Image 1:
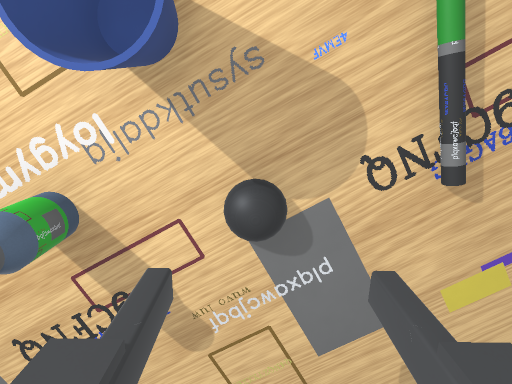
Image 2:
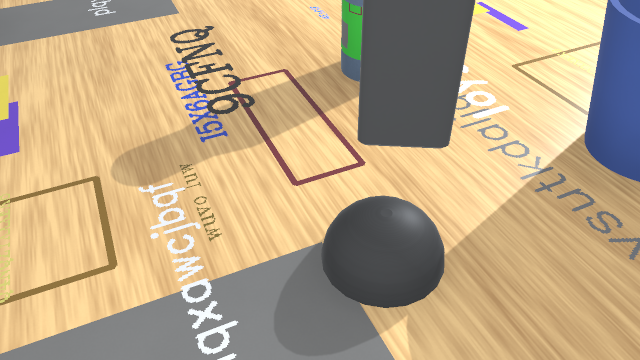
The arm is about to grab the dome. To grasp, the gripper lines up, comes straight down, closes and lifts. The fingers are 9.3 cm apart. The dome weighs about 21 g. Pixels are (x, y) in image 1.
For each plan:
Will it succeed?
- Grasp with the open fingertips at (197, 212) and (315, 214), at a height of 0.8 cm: Yes
